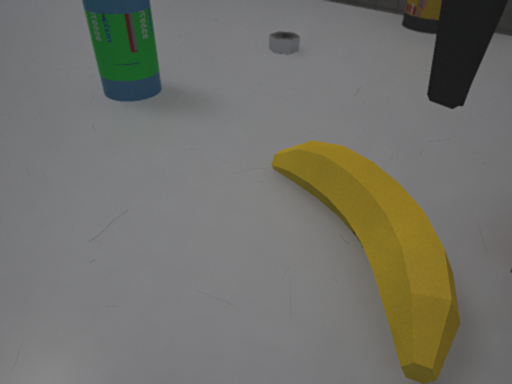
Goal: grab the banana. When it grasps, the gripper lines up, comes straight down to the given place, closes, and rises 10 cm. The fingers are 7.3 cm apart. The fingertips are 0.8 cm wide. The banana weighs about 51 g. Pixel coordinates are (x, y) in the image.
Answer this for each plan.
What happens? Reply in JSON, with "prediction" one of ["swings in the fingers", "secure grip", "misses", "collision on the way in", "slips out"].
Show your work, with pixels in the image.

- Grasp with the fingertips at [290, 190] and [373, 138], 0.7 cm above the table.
Way in: clear.
The fingers overlap it by 1.7 cm from their tips.
Width at the pads: 2.7 cm
Once gripped, the pads press on it about 15° from head-on.
Weight: about 51 g
Center of mass: [366, 215], 3.9 cm horizontally from the middle of where it's gripped
The pads can hold that.
Answer: {"prediction": "secure grip"}
